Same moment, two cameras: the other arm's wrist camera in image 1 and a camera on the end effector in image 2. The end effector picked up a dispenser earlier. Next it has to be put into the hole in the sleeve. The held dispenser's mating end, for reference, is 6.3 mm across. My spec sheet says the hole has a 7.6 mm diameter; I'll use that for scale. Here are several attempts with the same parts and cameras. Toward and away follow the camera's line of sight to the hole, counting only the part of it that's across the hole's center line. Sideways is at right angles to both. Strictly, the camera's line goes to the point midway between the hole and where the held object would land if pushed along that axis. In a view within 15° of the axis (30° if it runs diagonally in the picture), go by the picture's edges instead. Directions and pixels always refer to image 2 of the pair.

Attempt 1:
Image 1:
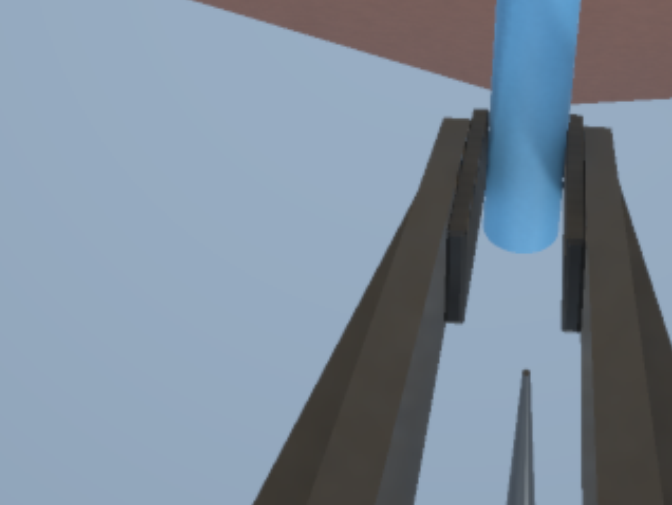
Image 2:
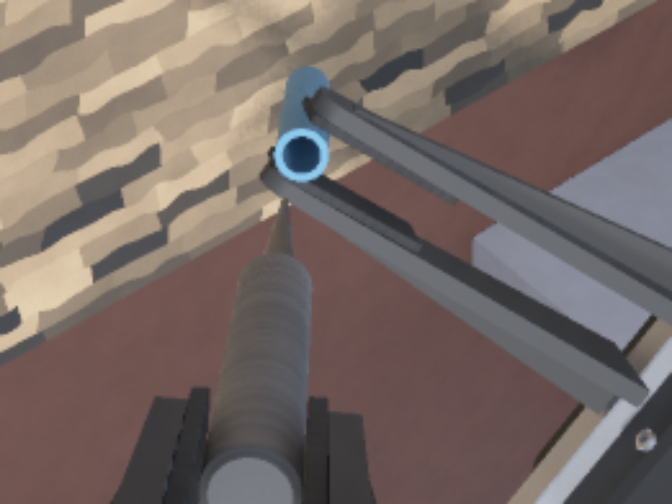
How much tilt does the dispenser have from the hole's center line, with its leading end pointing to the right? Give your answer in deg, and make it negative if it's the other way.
0
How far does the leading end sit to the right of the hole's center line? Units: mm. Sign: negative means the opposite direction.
-2.3
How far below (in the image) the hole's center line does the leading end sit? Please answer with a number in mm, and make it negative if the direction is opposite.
+1.5
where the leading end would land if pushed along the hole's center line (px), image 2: (289, 162)
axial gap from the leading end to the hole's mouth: 28.9 mm

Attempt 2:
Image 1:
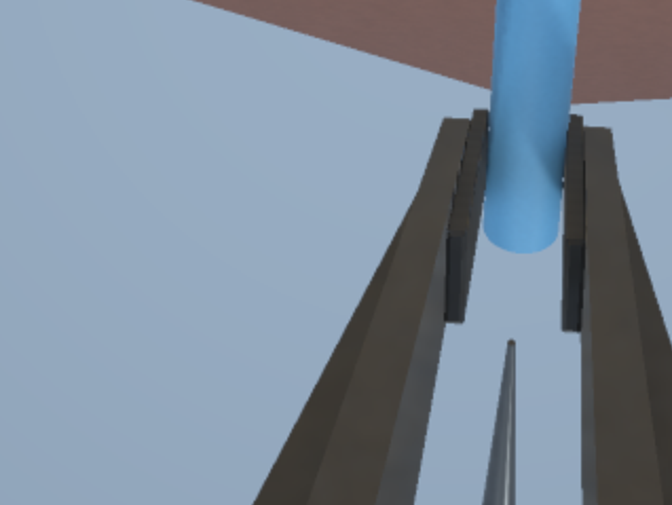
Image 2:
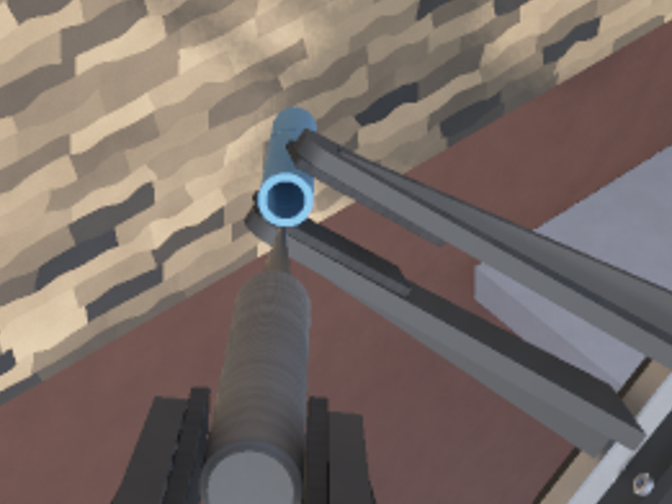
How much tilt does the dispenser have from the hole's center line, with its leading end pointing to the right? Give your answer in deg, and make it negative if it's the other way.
0
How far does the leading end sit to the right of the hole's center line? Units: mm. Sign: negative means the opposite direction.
0.0
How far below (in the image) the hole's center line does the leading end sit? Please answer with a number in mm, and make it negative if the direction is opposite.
0.0
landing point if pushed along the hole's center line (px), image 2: (285, 200)
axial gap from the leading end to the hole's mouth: 22.0 mm

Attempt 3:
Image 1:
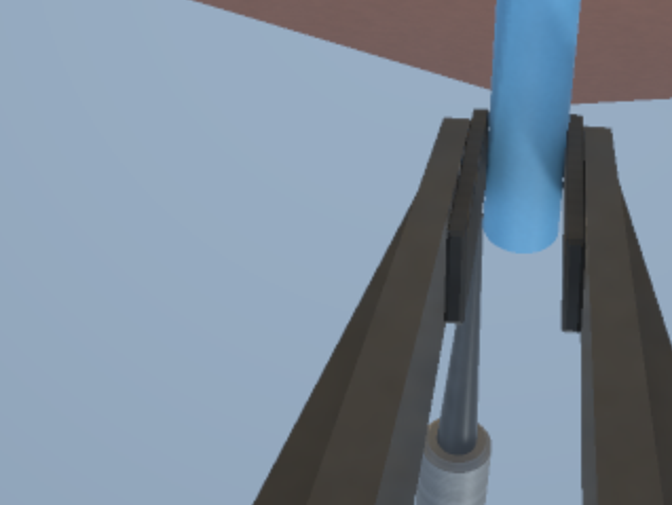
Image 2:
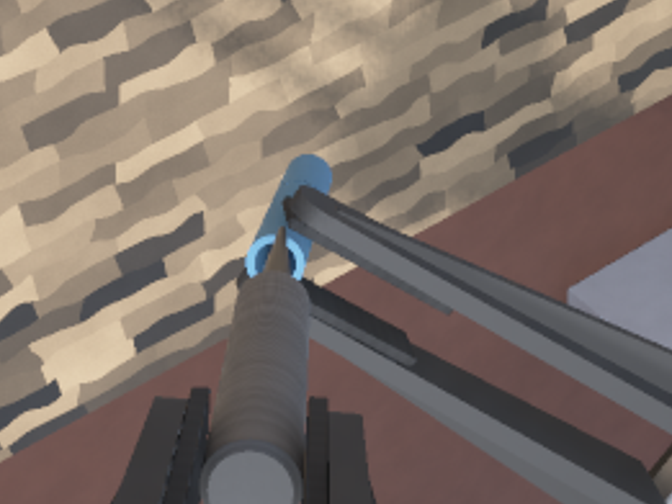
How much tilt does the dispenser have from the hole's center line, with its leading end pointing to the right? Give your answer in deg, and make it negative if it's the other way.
-4
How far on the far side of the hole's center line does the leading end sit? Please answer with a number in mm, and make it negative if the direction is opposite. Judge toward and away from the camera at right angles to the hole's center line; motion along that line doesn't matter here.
-6.3
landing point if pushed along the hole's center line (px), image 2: (282, 229)
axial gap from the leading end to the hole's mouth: 0.4 mm

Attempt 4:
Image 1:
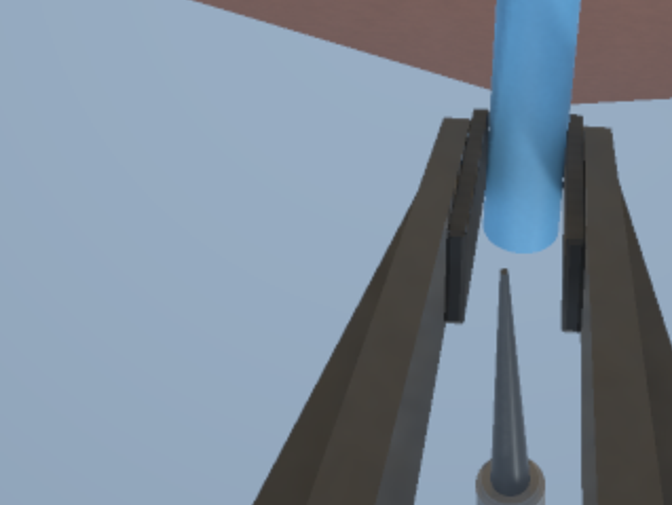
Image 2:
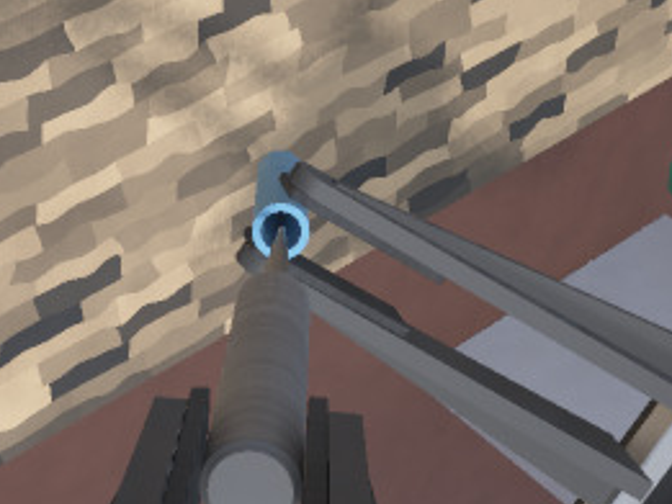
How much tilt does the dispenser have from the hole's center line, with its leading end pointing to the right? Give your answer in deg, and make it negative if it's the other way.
+2
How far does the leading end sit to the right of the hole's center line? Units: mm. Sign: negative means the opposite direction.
+0.2
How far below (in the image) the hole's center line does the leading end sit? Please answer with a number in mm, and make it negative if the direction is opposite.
-2.1
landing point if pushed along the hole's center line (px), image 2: (281, 220)
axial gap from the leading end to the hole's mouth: 9.3 mm
